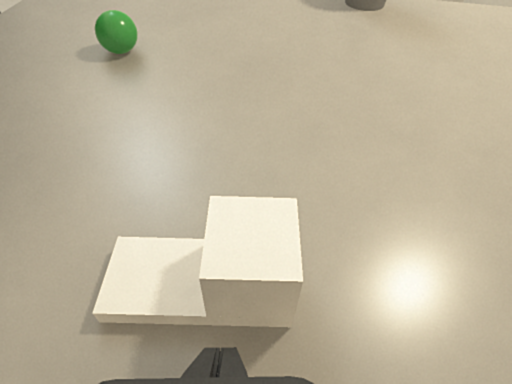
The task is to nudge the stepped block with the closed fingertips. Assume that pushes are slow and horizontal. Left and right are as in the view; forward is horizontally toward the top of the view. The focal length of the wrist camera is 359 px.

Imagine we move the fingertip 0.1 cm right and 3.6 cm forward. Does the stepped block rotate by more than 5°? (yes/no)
no

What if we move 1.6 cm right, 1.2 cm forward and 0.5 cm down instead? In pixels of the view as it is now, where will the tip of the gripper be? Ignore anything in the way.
(257, 330)

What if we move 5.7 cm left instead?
(84, 353)

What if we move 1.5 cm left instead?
(185, 353)

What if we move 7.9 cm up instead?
(205, 253)
